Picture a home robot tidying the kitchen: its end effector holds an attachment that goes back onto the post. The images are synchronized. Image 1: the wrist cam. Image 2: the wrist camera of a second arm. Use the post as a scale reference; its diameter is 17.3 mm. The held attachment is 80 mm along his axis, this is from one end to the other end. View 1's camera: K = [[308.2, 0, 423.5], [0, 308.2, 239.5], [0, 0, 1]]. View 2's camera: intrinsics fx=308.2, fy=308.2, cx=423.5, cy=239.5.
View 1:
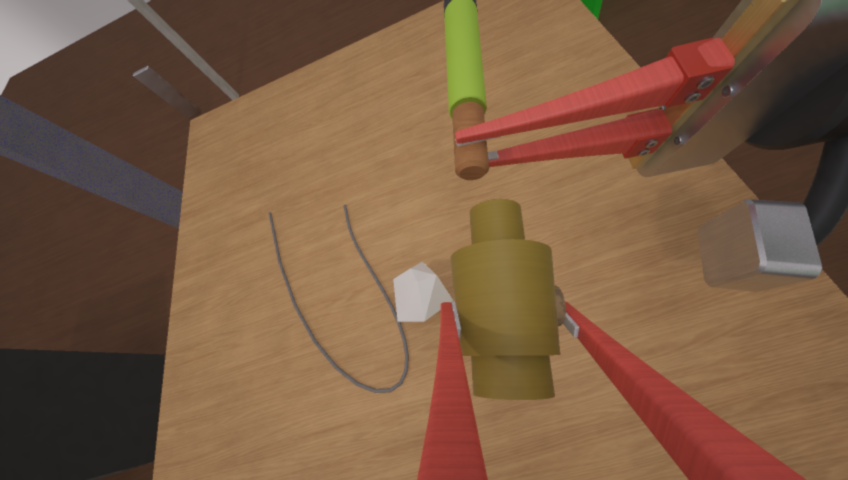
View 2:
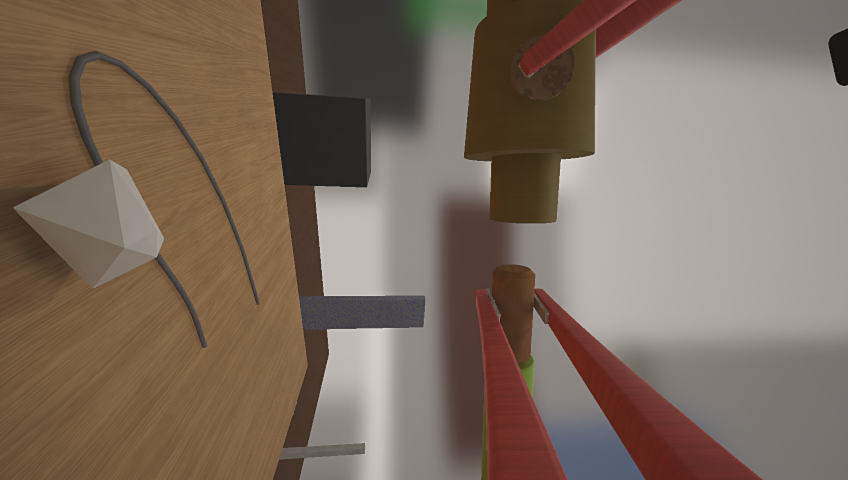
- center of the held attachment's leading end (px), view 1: (494, 210)
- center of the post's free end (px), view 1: (472, 173)
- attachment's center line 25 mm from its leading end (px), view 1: (499, 260)
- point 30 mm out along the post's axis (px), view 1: (476, 228)
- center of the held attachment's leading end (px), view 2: (521, 220)
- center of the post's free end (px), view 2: (513, 268)
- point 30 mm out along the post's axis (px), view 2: (517, 195)
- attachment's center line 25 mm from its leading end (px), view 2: (525, 151)
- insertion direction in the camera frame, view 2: [0.00, 0.99, 0.17]
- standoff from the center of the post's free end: 21.2 mm
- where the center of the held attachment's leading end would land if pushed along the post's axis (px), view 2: (519, 274)
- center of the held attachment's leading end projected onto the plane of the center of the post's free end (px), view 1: (491, 172)

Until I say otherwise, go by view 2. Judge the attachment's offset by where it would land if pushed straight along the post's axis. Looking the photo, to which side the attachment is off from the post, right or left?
Right

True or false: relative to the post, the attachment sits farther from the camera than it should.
False
